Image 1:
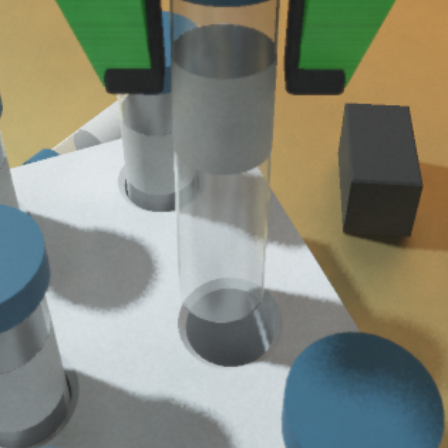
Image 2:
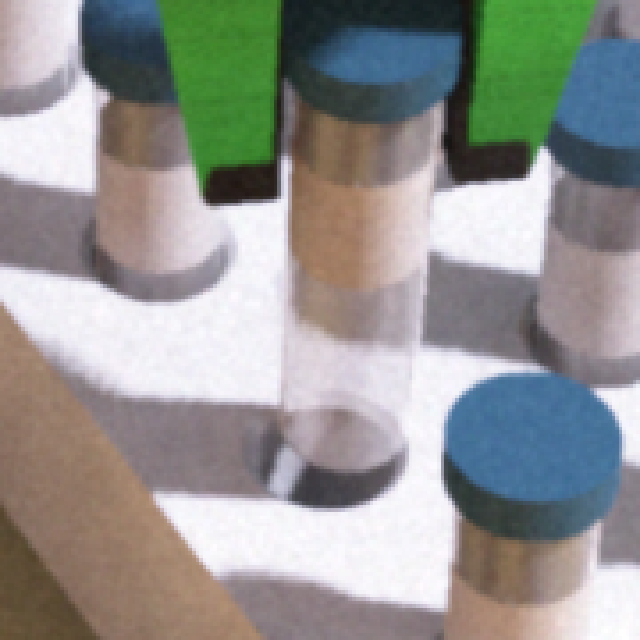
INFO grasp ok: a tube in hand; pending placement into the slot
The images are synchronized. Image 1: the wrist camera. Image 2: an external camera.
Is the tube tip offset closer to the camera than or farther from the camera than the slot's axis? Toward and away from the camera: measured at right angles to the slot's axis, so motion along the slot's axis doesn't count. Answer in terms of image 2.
closer

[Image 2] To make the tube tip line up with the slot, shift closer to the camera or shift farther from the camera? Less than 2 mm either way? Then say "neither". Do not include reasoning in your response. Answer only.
neither

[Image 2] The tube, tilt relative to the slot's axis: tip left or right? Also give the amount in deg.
1 degree left

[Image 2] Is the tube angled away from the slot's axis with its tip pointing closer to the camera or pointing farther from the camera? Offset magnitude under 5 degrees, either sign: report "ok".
farther

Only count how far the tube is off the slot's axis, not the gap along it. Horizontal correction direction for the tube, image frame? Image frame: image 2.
left
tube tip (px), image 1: (221, 291)
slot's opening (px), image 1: (230, 321)
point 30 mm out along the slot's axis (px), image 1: (232, 211)
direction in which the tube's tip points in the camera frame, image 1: [0.00, 0.84, 0.55]
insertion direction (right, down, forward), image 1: [0.00, 0.77, 0.64]
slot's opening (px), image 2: (325, 449)
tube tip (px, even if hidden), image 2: (344, 422)
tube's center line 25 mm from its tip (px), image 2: (354, 283)
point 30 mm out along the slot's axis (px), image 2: (332, 262)
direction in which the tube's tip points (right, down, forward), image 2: [0.05, 0.67, 0.74]
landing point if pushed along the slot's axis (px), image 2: (343, 460)
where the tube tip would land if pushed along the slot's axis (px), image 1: (221, 312)

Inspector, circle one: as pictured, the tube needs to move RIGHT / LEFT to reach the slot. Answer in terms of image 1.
Right

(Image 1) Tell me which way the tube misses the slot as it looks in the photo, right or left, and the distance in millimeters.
Left, 2 millimeters
